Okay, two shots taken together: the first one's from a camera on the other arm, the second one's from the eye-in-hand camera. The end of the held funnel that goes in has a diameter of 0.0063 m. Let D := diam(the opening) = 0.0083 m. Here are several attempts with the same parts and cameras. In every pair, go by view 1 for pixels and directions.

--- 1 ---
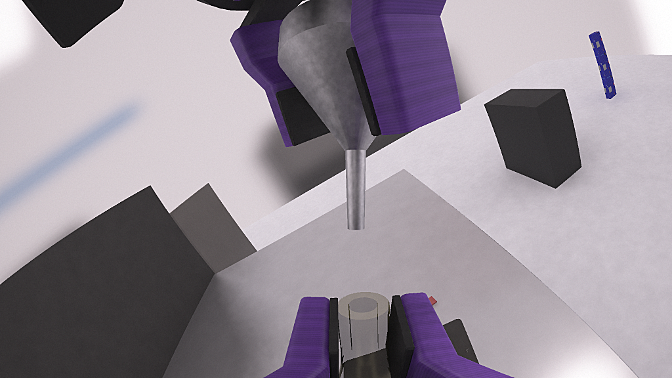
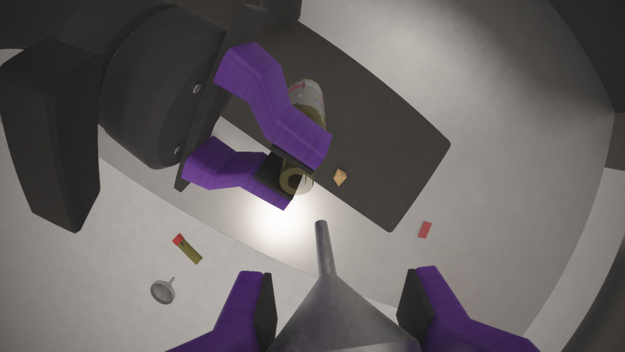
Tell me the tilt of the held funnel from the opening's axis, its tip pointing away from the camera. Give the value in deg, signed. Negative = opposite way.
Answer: -8.8
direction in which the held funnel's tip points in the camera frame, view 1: [0.01, 1.00, 0.00]

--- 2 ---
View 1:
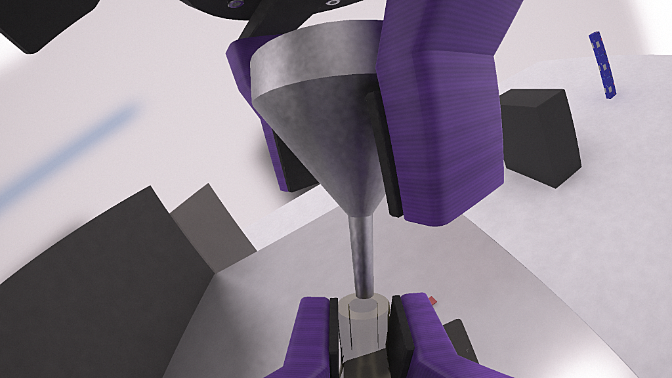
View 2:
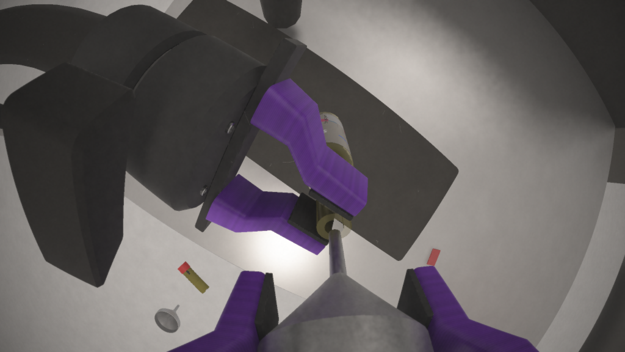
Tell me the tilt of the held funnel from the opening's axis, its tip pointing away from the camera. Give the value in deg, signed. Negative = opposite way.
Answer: 0.0
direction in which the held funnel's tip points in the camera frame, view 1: [0.08, 0.99, 0.14]

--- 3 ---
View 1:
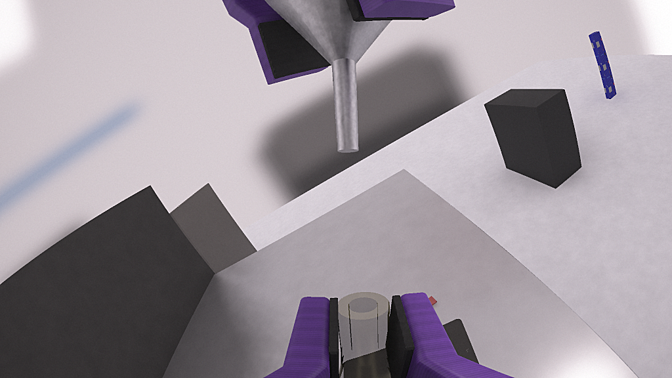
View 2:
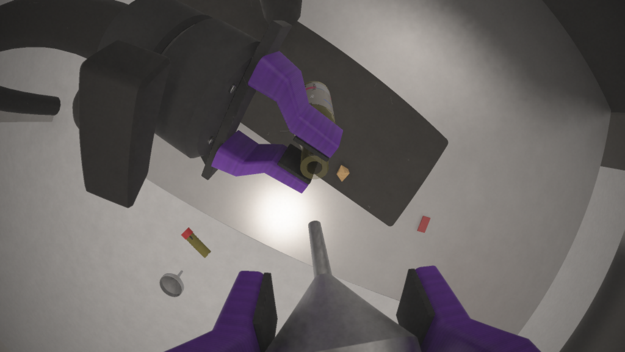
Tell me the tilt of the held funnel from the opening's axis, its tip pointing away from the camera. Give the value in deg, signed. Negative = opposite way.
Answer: -10.4
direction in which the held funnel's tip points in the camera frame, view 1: [0.04, 1.00, -0.03]
